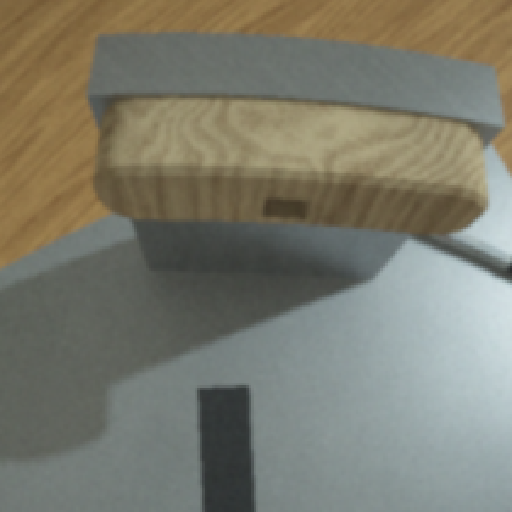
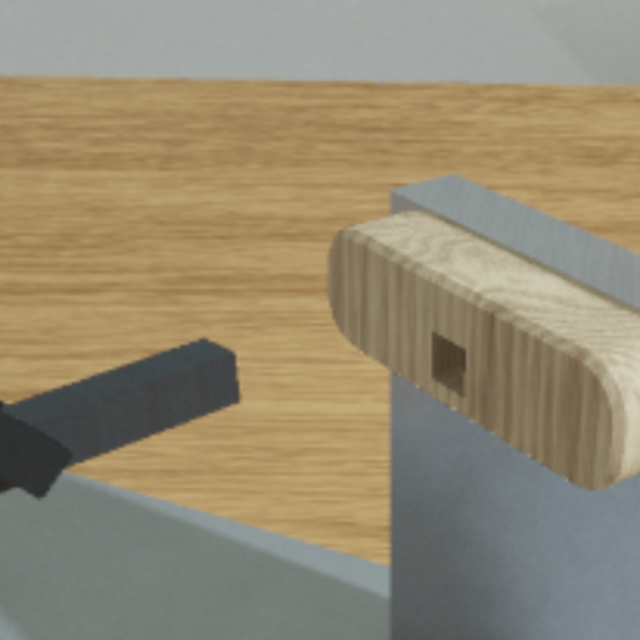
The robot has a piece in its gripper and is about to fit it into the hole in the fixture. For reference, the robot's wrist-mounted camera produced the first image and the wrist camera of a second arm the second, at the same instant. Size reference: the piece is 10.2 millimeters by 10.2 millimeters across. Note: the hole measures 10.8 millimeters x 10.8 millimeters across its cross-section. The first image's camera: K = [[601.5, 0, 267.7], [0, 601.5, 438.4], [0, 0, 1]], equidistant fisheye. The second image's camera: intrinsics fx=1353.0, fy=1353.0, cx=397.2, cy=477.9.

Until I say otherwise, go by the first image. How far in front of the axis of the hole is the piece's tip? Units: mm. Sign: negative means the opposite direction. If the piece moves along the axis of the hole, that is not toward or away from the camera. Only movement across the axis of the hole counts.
+8
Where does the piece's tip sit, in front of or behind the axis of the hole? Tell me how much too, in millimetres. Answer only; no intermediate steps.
8 mm in front
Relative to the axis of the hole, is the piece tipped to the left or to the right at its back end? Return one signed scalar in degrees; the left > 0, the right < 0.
-4
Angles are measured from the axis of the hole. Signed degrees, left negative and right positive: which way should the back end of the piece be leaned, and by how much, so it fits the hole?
-4°
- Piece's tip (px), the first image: (225, 389)
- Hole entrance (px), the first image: (286, 209)
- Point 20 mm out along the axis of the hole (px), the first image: (285, 289)
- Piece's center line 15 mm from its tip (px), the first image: (228, 461)
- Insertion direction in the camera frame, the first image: [0.02, -1.00, 0.04]
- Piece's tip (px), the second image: (222, 369)
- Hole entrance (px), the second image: (448, 364)
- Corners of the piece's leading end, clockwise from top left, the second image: (204, 337), (235, 352), (240, 402), (210, 386)
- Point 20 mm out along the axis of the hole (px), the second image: (367, 392)
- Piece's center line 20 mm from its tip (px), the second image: (130, 402)
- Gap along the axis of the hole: 44 mm
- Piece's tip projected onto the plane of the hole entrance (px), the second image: (409, 310)
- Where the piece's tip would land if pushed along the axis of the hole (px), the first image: (231, 193)
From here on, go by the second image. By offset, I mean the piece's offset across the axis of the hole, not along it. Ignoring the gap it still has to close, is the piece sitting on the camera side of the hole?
No
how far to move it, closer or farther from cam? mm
closer, 7 mm
